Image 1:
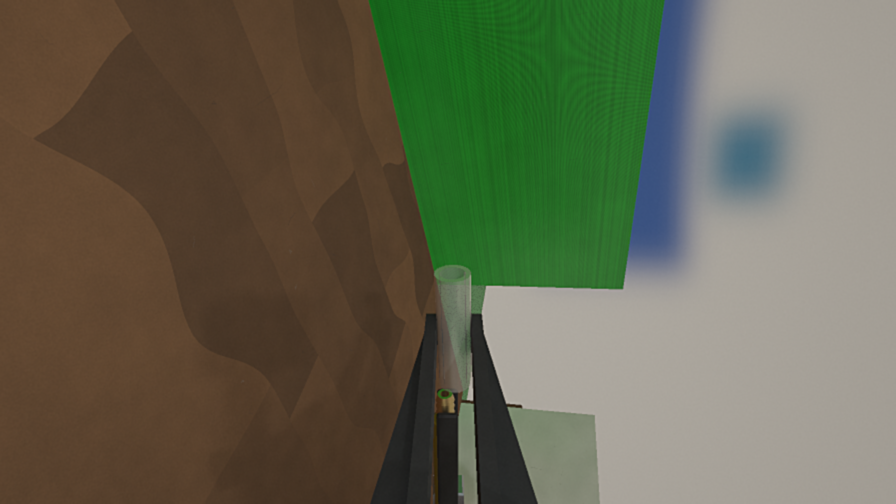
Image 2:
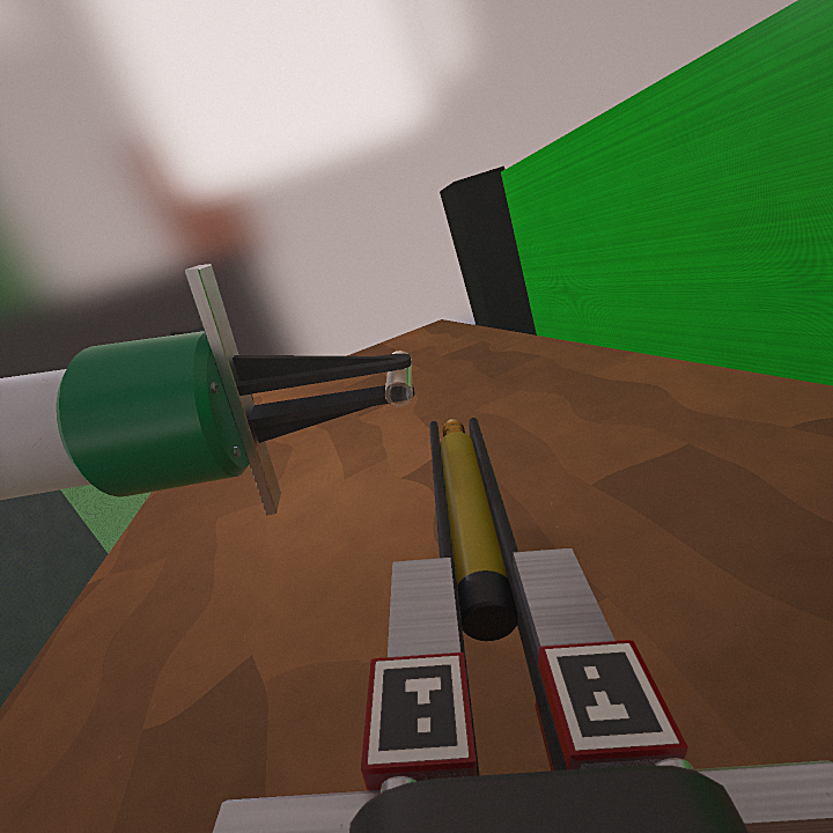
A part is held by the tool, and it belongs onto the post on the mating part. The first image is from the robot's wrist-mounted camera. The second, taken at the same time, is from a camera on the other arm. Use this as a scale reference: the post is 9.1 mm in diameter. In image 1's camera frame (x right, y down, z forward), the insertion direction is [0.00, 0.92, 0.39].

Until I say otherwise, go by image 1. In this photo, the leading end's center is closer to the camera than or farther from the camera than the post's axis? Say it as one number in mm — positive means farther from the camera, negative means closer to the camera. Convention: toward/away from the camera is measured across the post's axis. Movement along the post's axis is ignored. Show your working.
Image 1: leading end at [455, 381], post at [444, 393]
Image 2: leading end at [398, 394], post at [452, 426]
Let g be the gap along the axis, d the offset away from image 1's camera, and s the offset to the right in image 1
s ≈ 4.7 mm
In image 1 it looks 4.7 mm out along the axis: 0.75 g + 0.66 d - 0.01 s = 4.7
In image 2 it looks -22.7 mm across the axis (right is positive): 0.99 d + 0.11 s = -22.7
Solving: g = 27.0 mm, d = -23.5 mm
Final answer: -23.5
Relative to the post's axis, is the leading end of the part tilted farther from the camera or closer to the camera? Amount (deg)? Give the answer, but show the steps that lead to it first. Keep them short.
If it were straight, the part would be seen about 50° from end-on
It's seen about 49° from end-on
Its tail end leans 50 - 49 = 1° closer to the camera, so its leading end points farther from the camera
Final answer: Farther, 1 degree
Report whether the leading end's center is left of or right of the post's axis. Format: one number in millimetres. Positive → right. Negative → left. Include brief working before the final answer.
Leading end at [455, 381], post at [444, 393]
Gap along the axis ≈ 27.1 mm
Pushed straight on, it lands at [455, 431]
Its miss has a component of 10.2 px right
Scale that way ≈ 2.17 px/mm
Offset = 10.2 / 2.17 = 4.7 mm
Final answer: +4.7
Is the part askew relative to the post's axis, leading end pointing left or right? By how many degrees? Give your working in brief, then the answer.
Leading end at [455, 381]
50 mm back along its center line: [452, 274]
If it were straight, that would be at [455, 272]
The difference has a component of 2.9 px left
At about 2.72 px/mm, that's 2.9 / 2.72 = 1.1 mm
Its tail end leans asin(1.1 / 50) = 1° that way, so its leading end points right
Final answer: Right, 1 degree
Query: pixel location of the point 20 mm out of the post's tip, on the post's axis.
[444, 360]
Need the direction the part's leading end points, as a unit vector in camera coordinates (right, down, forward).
[0.02, 0.91, 0.41]
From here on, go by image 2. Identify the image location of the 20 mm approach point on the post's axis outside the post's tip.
[448, 405]
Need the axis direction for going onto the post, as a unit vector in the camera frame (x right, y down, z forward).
[0.02, 0.43, -0.90]
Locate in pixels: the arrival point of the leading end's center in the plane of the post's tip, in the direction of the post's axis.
[396, 421]
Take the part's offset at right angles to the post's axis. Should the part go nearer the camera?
No
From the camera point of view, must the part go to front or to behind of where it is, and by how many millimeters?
To behind, 4.1 mm
